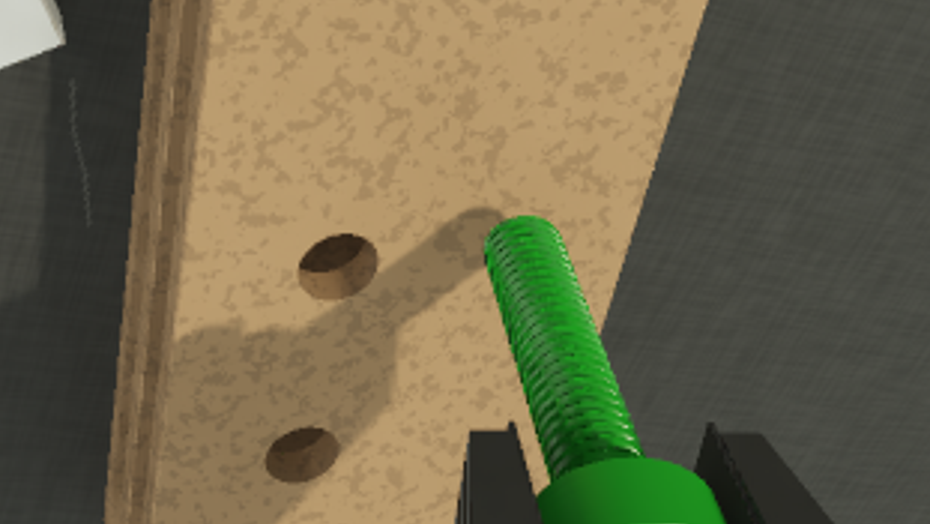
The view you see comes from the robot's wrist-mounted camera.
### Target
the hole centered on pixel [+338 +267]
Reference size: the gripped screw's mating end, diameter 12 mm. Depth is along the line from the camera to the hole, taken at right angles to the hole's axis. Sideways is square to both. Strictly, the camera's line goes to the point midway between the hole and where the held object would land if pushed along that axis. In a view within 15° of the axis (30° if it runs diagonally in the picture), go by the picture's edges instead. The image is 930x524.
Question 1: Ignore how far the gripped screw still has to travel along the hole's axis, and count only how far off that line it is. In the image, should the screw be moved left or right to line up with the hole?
Left
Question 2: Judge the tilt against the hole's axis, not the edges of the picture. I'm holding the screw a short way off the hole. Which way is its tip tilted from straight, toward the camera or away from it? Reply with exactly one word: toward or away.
away
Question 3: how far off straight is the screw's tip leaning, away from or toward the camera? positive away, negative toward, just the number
+4.8°
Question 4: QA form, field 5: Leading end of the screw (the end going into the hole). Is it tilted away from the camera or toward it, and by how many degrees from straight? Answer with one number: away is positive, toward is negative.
4.8°
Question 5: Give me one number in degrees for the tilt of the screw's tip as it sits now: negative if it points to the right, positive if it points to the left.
-9.5°
